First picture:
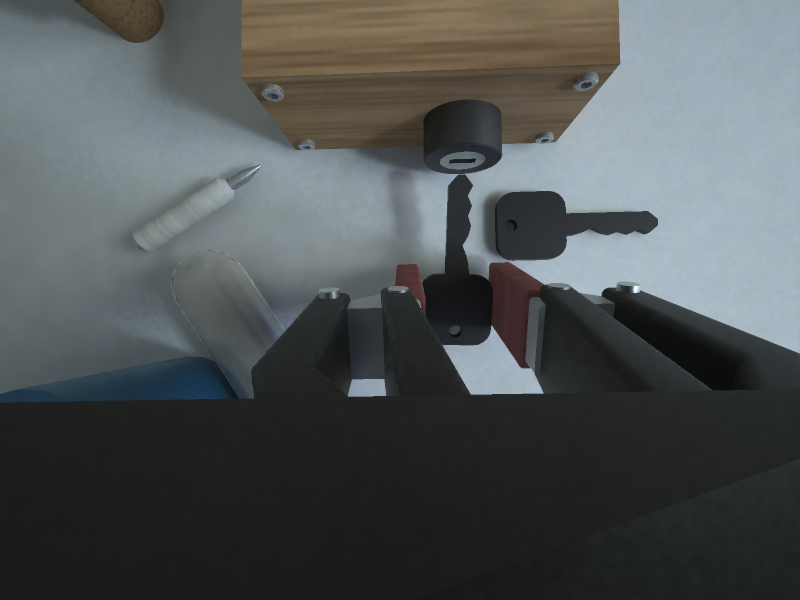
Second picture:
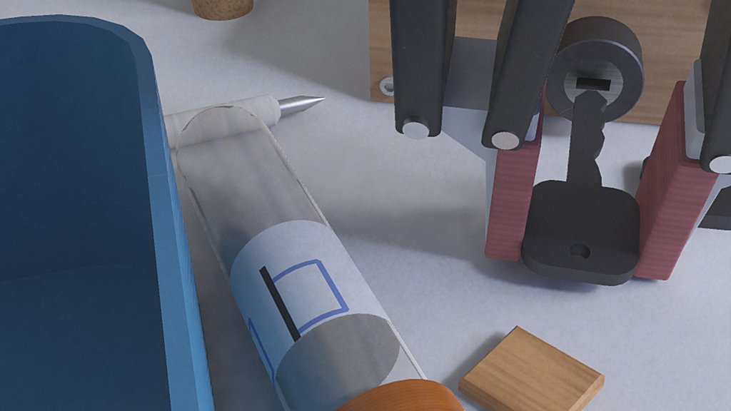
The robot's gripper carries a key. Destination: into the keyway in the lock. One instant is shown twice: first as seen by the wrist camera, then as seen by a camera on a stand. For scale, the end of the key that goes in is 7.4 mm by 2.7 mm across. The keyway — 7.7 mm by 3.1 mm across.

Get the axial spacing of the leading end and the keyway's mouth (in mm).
4

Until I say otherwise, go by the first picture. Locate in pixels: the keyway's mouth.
(462, 160)

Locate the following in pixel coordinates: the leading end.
(461, 175)

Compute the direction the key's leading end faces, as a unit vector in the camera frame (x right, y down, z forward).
[0.02, -0.98, -0.18]

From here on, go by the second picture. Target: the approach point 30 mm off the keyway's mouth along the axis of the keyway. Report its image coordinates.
(595, 156)

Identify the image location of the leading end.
(591, 94)

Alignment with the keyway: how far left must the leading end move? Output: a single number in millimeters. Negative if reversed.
0

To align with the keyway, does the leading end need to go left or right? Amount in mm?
0 mm

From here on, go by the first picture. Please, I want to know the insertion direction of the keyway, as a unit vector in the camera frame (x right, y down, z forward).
[-0.01, -1.00, 0.03]

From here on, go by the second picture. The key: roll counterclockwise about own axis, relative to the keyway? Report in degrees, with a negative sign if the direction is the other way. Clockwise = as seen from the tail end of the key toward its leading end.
-1.8

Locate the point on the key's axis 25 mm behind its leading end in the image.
(585, 173)

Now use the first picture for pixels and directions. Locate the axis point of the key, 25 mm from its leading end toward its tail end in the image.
(457, 259)

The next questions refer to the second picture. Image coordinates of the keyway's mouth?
(593, 84)

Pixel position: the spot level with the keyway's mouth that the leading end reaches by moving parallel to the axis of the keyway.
(591, 85)

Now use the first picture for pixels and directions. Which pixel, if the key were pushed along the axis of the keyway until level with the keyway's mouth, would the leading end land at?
(460, 161)

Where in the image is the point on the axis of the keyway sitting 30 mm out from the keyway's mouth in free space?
(463, 261)

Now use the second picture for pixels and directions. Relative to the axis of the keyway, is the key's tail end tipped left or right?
Left

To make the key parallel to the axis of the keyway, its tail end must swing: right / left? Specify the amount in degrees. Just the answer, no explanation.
3.8 deg right

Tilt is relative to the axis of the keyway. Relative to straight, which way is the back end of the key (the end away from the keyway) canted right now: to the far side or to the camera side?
Far side

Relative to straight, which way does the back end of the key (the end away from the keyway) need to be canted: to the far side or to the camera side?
Camera side

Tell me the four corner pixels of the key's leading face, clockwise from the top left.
(587, 89), (597, 90), (595, 99), (585, 98)

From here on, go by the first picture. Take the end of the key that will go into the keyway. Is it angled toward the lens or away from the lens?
Toward the lens
